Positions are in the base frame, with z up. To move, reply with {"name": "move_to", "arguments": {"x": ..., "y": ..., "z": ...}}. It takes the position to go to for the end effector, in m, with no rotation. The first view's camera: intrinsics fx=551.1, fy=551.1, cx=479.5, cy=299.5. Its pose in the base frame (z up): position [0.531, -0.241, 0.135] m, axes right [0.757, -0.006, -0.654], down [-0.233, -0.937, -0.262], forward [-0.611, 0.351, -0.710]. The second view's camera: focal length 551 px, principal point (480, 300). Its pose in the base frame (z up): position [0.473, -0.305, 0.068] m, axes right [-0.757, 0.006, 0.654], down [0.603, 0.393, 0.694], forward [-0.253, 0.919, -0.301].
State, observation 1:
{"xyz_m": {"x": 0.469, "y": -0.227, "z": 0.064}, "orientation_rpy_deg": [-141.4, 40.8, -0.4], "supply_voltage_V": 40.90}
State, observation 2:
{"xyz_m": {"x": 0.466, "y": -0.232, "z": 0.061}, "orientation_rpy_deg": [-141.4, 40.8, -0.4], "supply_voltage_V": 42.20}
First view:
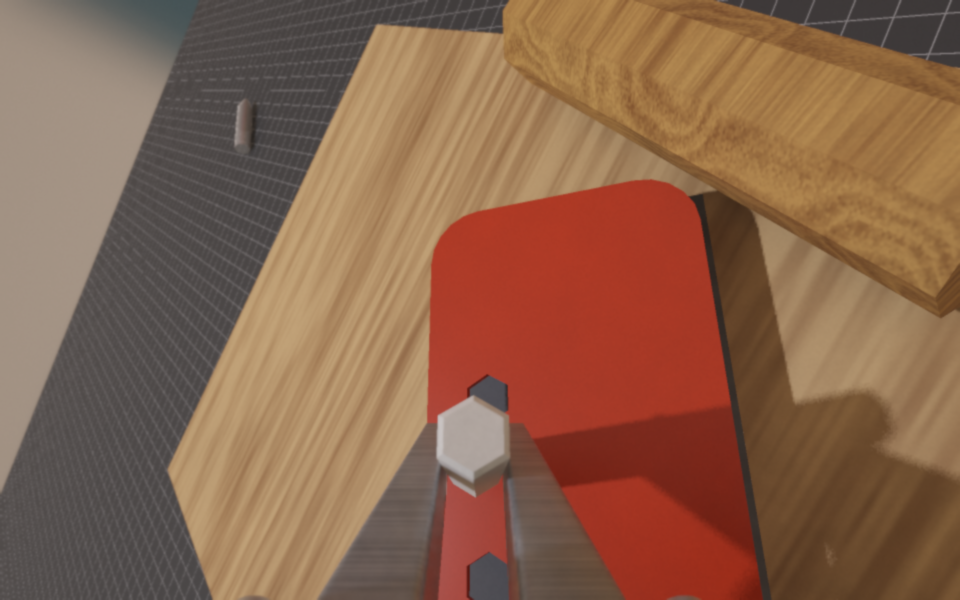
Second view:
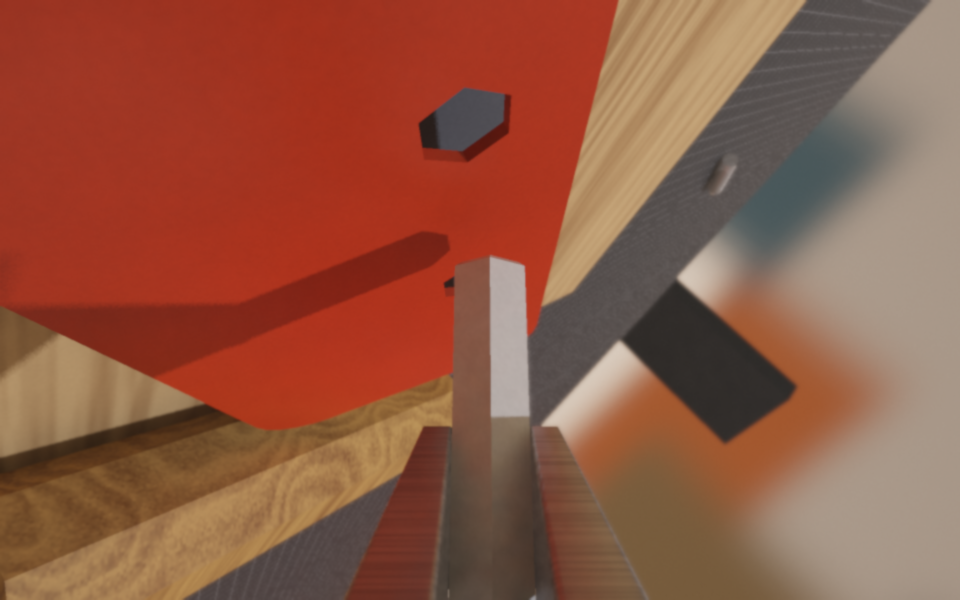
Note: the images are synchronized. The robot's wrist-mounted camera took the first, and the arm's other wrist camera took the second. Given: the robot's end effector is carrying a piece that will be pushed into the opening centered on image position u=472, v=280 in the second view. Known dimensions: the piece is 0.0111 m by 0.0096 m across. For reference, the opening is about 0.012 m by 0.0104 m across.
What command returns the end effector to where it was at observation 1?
{"name": "move_to", "arguments": {"x": 0.469, "y": -0.227, "z": 0.064}}
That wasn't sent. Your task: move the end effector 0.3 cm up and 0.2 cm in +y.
{"name": "move_to", "arguments": {"x": 0.466, "y": -0.230, "z": 0.064}}
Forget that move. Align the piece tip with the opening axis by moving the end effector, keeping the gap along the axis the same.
{"name": "move_to", "arguments": {"x": 0.466, "y": -0.215, "z": 0.061}}
